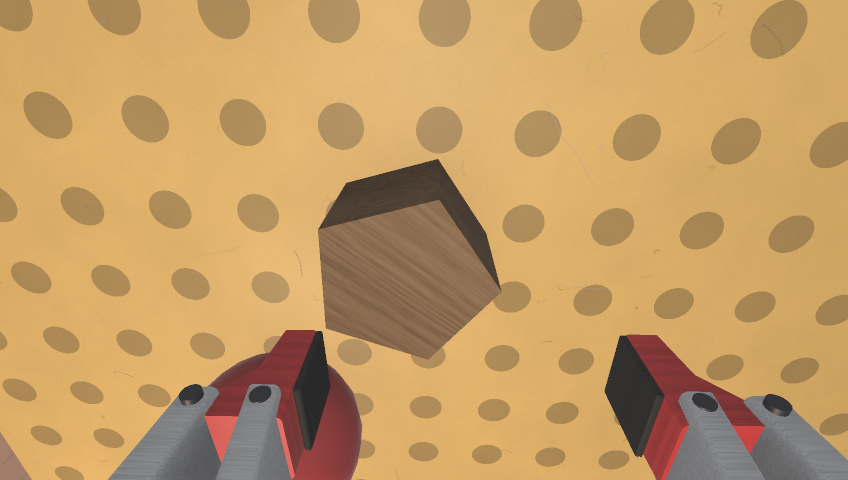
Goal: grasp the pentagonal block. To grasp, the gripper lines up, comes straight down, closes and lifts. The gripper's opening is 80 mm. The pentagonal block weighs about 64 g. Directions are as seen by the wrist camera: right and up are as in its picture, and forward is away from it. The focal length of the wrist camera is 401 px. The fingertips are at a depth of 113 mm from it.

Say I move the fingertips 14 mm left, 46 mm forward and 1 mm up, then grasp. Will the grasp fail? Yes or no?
Yes

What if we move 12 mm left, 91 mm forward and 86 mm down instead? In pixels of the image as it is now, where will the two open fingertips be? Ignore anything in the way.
(347, 475) and (504, 478)

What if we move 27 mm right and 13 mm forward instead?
(421, 346) and (677, 350)

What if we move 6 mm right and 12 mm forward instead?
(356, 348) and (613, 352)

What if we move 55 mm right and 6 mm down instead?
(519, 381) and (806, 386)

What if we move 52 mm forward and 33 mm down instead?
(357, 401) and (551, 405)

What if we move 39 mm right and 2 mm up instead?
(465, 351) and (751, 356)

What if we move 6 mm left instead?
(304, 359) and (588, 363)
